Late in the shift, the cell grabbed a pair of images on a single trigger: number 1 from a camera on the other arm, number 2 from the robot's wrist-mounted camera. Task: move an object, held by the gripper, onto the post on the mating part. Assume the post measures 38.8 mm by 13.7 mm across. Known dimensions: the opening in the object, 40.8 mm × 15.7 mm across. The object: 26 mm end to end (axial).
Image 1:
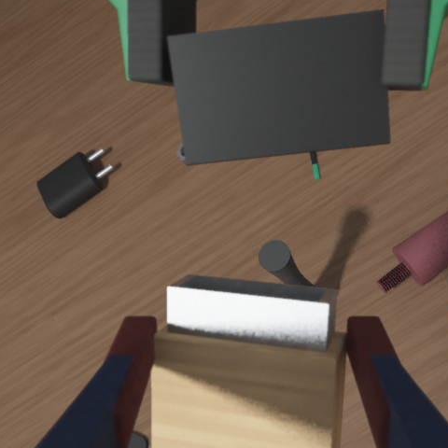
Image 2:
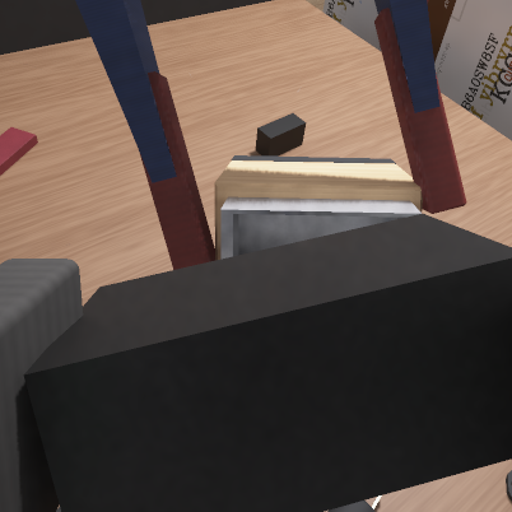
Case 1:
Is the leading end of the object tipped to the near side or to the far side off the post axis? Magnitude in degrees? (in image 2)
6° to the far side

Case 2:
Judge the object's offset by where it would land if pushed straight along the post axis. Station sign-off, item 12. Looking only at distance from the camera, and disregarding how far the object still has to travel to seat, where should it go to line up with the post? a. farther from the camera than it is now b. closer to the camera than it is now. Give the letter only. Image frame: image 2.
a

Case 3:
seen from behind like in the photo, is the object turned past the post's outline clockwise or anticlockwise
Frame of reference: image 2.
anticlockwise

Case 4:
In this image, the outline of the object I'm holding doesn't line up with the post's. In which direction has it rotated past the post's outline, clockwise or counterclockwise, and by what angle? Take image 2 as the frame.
Counterclockwise, 12°.

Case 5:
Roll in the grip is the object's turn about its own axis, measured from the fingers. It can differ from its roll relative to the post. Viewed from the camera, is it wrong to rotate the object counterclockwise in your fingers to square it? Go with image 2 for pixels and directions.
Yes

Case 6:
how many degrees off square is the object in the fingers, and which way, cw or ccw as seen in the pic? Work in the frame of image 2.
12° ccw

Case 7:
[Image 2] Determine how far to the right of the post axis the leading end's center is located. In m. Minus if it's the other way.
-0.0070

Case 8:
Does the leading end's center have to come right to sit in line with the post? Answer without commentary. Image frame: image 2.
yes

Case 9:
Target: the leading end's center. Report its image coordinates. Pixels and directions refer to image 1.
[287, 149]

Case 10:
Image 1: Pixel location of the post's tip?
[253, 288]

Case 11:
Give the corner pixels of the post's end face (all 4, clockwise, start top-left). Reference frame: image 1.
[167, 286], [188, 274], [337, 289], [328, 304]

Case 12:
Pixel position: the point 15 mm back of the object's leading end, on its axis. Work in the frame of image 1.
[280, 81]

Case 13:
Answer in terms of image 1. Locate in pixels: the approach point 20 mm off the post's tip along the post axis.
[255, 205]

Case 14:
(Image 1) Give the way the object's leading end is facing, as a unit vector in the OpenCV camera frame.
[0.11, 0.95, 0.29]

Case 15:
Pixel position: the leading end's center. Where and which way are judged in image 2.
[280, 314]

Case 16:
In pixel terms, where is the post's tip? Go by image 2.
[320, 245]

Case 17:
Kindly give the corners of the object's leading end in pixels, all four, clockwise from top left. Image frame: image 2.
[100, 286], [422, 213], [444, 340], [134, 418]

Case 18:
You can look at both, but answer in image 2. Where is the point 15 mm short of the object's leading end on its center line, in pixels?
[293, 359]

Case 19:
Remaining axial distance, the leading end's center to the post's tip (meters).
0.0332 m

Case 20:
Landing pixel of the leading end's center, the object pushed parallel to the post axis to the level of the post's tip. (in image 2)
[284, 242]

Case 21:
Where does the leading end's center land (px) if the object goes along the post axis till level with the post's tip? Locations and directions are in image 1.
[281, 291]
